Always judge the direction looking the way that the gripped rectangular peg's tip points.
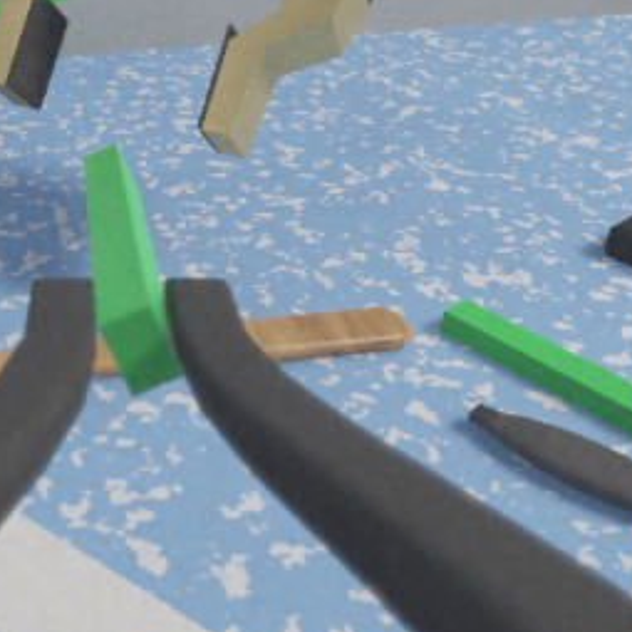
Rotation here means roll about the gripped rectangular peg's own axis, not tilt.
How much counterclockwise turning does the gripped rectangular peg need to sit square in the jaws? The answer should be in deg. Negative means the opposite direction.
-25
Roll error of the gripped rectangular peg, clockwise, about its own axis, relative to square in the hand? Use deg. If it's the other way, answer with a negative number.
-25
